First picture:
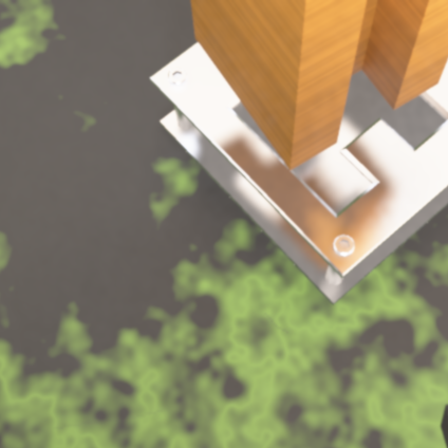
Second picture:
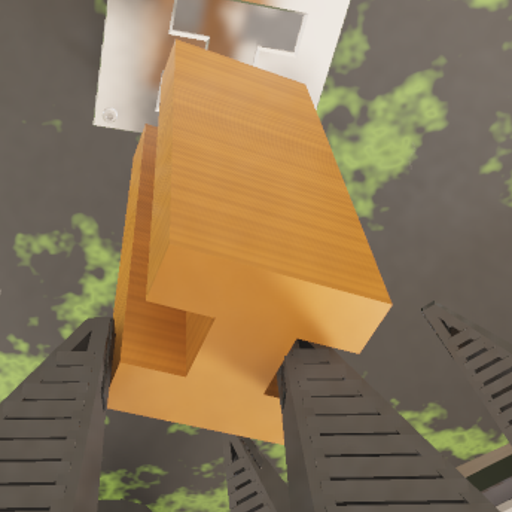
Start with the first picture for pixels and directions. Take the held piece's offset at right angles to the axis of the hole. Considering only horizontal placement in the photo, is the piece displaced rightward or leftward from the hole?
It's displaced leftward.

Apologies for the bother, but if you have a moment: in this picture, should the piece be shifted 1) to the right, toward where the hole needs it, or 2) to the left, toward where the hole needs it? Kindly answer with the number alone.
1

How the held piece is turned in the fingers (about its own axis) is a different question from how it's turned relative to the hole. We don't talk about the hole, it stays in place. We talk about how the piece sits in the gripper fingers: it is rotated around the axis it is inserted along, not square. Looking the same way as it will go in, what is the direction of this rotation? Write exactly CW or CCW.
CW

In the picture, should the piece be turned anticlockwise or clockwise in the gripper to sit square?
anticlockwise

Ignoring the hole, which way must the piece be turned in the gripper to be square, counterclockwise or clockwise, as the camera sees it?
It must be turned counterclockwise in the gripper.

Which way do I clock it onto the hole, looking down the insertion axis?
Counterclockwise

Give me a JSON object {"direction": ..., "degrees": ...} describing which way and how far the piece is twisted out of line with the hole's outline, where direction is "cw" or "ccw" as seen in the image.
{"direction": "cw", "degrees": 9}

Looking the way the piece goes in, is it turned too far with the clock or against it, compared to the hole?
With it

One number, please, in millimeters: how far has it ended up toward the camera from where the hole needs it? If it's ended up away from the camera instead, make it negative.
+4.1 mm

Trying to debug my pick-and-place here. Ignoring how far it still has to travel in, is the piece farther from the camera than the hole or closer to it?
Closer
